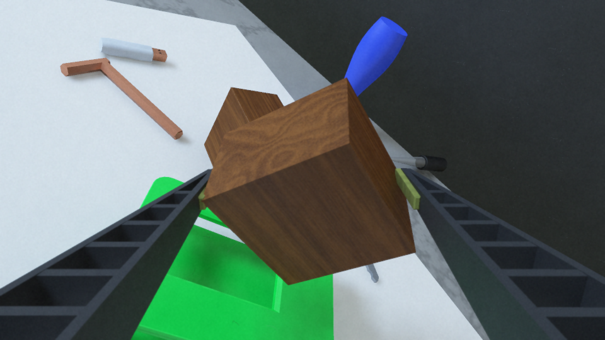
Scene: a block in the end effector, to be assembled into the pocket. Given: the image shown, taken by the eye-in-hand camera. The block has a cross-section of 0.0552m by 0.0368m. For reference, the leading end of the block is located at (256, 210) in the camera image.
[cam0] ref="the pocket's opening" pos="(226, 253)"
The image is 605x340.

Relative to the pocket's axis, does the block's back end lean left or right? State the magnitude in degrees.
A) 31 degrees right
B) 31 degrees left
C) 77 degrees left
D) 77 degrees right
A
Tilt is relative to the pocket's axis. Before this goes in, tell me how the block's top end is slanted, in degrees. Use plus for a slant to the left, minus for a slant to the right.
-31°
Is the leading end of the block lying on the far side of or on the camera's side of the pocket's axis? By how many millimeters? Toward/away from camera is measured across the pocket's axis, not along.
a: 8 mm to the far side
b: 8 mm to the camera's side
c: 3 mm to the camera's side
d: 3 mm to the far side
b
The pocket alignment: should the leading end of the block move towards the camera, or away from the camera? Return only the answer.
Away
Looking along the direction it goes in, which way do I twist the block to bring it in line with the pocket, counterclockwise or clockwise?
Twist it 2° clockwise.
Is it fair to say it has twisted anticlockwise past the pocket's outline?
Yes
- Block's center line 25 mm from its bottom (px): (311, 191)
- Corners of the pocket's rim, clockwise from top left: (181, 203), (283, 243), (275, 307), (154, 266)
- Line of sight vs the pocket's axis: 39 degrees
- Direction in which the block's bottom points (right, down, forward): [-0.87, 0.33, 0.38]
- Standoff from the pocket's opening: 41 mm
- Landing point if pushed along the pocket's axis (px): (219, 265)
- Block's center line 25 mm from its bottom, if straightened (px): (284, 168)
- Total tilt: 32 degrees
